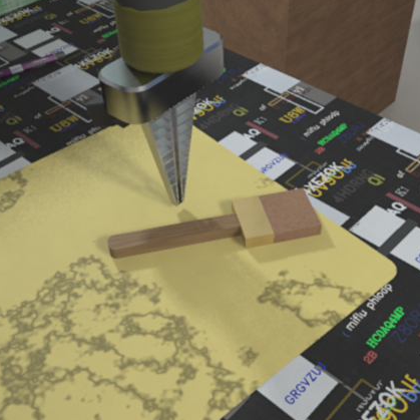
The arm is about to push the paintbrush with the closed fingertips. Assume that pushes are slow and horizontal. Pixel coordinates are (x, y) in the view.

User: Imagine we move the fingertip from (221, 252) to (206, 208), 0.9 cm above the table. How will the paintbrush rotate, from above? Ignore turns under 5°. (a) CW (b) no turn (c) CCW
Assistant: a
